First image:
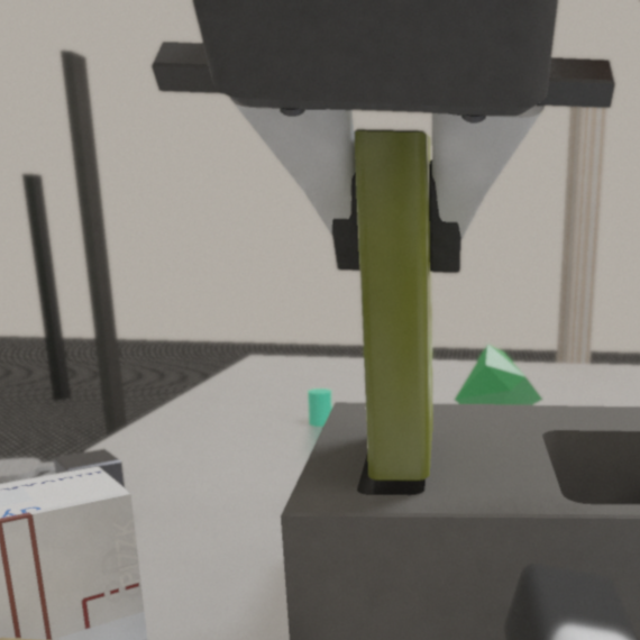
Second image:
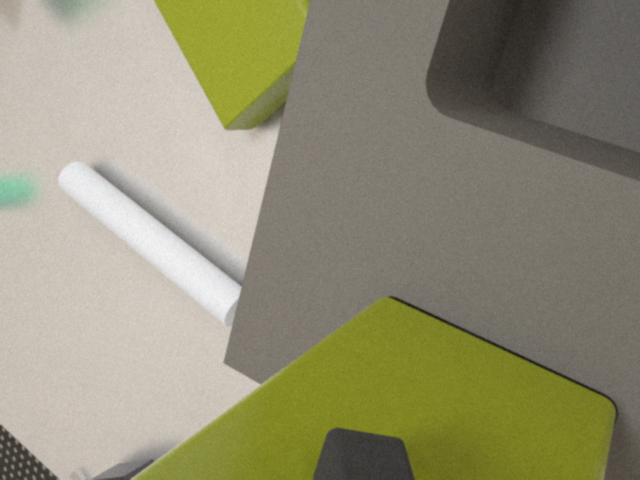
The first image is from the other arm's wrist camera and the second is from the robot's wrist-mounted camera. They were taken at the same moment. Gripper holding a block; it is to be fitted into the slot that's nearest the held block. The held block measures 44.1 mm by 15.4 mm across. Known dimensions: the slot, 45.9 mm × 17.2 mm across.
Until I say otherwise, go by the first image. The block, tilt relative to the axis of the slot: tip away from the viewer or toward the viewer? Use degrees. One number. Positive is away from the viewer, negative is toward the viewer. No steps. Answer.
0

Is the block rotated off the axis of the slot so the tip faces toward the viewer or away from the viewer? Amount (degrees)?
0°

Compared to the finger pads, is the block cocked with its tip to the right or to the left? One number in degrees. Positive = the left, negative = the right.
-1

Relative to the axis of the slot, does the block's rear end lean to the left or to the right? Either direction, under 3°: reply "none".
none
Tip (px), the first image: (403, 448)
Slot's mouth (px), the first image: (396, 460)
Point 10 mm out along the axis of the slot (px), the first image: (395, 426)
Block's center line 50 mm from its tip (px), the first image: (399, 265)
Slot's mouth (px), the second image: (478, 382)
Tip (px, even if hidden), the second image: (476, 380)
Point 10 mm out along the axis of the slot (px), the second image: (462, 404)
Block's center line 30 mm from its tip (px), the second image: (419, 465)
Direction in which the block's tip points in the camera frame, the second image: [0.47, -0.21, 0.86]
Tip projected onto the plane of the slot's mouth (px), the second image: (482, 372)
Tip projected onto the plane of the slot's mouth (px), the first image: (403, 460)

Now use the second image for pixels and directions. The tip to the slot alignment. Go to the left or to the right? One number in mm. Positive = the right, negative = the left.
-0.6
